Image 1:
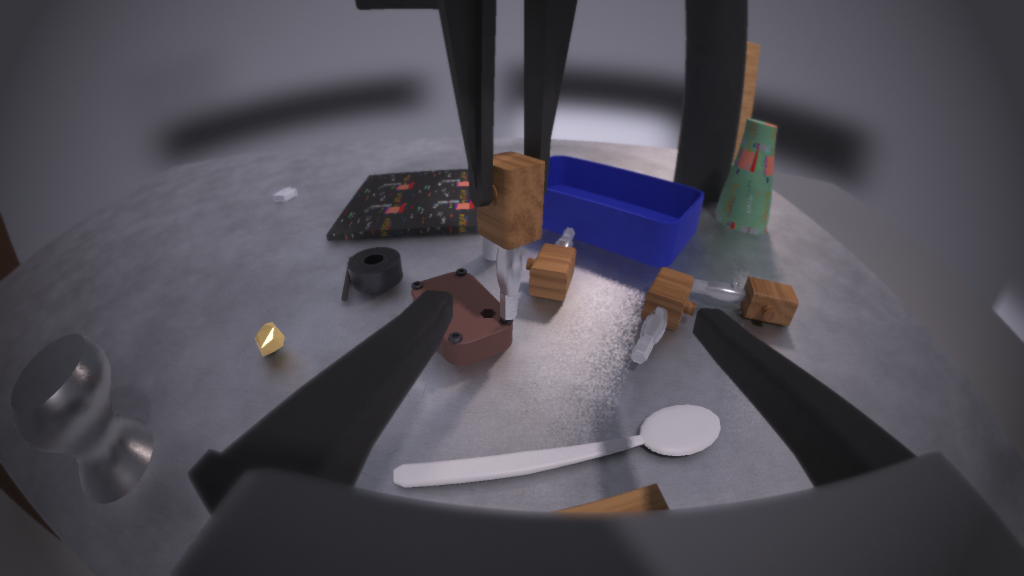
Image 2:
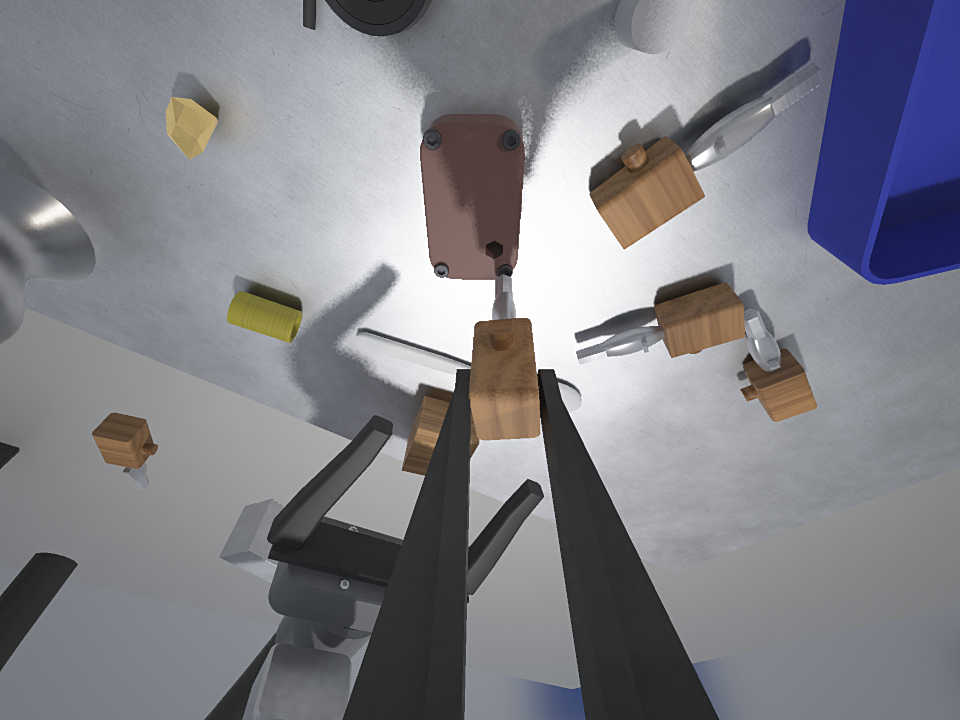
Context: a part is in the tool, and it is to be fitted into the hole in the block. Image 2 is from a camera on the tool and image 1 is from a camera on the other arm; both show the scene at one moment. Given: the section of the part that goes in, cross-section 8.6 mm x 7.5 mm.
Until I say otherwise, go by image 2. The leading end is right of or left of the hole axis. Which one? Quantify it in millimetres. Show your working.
Leading end at [503, 282], hole at [494, 249]
Gap along the axis ≈ 5.3 mm
Pushed straight in, it lands at [503, 276]
Its miss has a component of 9.6 px right
Scale that way ≈ 2.21 px/mm
Offset = 9.6 / 2.21 = 4.3 mm
So: 4.3 mm right
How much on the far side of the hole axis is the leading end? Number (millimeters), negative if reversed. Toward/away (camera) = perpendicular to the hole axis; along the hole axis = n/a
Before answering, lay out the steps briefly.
Image 2: leading end at [503, 282], hole at [494, 249]
Image 1: leading end at [508, 315], hole at [488, 313]
Let g be the gap along the axis, d the offset away from image 2's camera, and s the offset to the right in image 2
s ≈ 4.3 mm
In image 2 it looks 14.1 mm out along the axis: 0.44 g + 0.9 d - 0.02 s = 14.1
In image 1 it looks -1.4 mm out along the axis: 0.8 g - 0.53 d + 0.3 s = -1.4
Solving: g = 5.3 mm, d = 13.1 mm
So: 13.1
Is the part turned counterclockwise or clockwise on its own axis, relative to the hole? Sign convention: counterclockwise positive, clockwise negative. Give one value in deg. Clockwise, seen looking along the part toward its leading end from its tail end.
7
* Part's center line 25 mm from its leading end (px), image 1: [509, 273]
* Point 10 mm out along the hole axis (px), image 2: [493, 260]
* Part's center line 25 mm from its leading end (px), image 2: [504, 313]
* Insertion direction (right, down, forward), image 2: [0.04, -0.66, 0.75]
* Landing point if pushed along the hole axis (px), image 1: [508, 323]
